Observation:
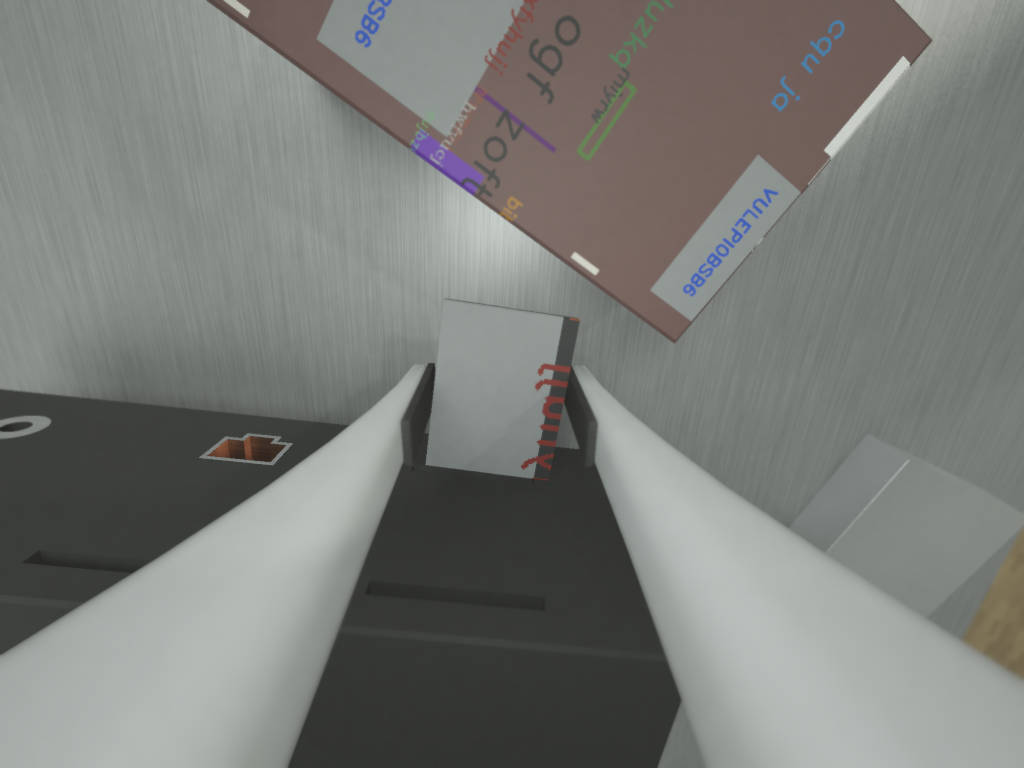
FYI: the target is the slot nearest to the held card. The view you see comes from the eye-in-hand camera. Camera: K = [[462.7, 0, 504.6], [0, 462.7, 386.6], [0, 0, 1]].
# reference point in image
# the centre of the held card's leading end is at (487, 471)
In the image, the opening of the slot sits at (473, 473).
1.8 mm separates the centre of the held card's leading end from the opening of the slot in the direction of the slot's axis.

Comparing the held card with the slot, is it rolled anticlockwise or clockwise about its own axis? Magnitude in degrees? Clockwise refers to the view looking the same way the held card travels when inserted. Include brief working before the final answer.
Across its leading end, its midline runs from (426, 463) to (547, 478)
Matched to the slot, that would run from (426, 462) to (547, 479)
So it's rolled about 1° anticlockwise
Answer: 1 degree anticlockwise

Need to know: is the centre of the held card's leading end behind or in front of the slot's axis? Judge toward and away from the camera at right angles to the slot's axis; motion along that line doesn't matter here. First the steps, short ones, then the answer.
Leading end at (487, 471), slot at (473, 473)
Gap along the axis ≈ 1.8 mm
Pushed straight in, it lands at (486, 479)
Its miss has a component of 4.5 px toward the viewer
Scale that way ≈ 2.72 px/mm
Offset = 4.5 / 2.72 = 1.7 mm
Answer: In front

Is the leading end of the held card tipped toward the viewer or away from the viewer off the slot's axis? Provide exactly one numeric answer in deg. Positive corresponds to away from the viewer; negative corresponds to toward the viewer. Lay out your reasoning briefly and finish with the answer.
Leading end at (487, 471)
30 mm back along its center line: (510, 319)
If it were straight, that would be at (504, 321)
The difference has a component of 2.6 px away from the viewer
At about 1.27 px/mm, that's 2.6 / 1.27 = 2.0 mm
Its rear end leans asin(2.0 / 30) = 4° that way, so its leading end points toward the viewer
Answer: -4

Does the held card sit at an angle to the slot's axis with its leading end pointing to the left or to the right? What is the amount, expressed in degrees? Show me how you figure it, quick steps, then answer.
Leading end at (487, 471)
30 mm back along its center line: (510, 319)
If it were straight, that would be at (504, 321)
The difference has a component of 6.2 px to the right
At about 5.71 px/mm, that's 6.2 / 5.71 = 1.1 mm
Its rear end leans asin(1.1 / 30) = 2° that way, so its leading end points to the left
Answer: 2 degrees left

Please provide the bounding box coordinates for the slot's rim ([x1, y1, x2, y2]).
[411, 463, 533, 482]

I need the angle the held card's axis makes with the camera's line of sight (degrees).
63

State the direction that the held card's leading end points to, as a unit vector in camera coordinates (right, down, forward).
[-0.15, 0.95, 0.29]

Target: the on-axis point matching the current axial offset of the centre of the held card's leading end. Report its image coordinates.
(473, 465)
